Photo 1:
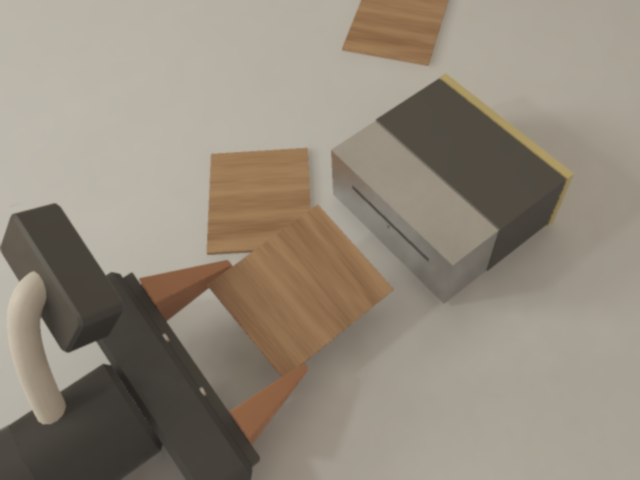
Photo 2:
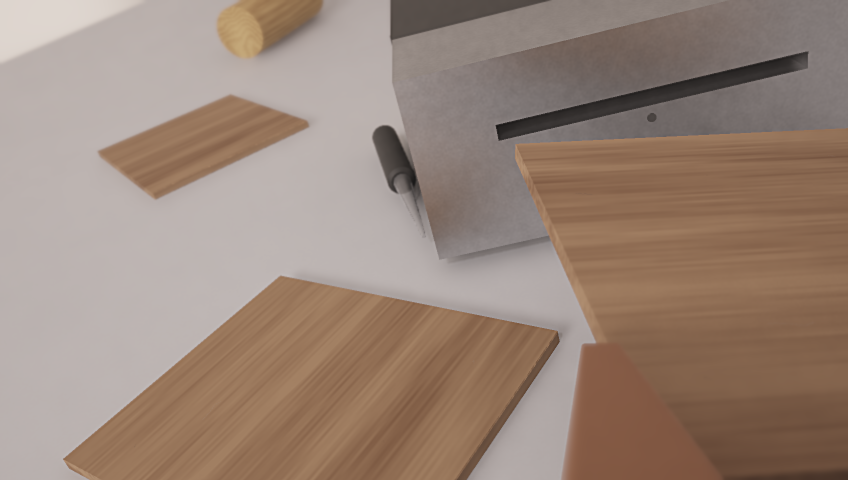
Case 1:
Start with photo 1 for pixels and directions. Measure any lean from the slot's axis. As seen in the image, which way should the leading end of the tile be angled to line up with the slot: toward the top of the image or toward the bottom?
bottom

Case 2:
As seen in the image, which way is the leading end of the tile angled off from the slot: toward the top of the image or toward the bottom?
top

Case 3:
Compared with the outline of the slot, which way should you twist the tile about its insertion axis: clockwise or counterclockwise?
Twist it counterclockwise.

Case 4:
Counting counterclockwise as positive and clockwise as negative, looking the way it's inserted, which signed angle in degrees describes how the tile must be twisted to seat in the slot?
12°
